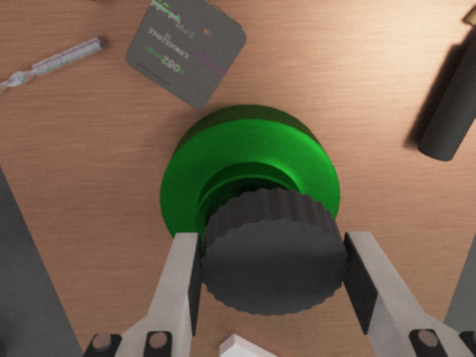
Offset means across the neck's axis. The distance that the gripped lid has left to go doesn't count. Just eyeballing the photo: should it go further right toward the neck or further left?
It should go further left.
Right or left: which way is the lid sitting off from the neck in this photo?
right
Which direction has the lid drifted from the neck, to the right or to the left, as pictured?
It has drifted to the right.
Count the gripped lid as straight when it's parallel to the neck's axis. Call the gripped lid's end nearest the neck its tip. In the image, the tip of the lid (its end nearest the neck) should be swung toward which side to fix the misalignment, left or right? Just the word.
left
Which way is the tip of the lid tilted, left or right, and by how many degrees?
Right, 2 degrees
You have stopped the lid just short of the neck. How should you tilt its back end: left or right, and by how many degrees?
Right, 2°
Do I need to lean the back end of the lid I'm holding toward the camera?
Yes.
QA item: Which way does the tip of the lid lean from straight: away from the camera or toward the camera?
The tip leans 7° toward the camera.
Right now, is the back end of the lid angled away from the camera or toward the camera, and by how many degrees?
Away from the camera, 7 degrees
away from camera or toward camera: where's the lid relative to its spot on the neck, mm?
away from camera, 2.1 mm
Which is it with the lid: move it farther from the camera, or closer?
Move it closer to the camera, 2.1 mm.
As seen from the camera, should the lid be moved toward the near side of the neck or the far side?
near
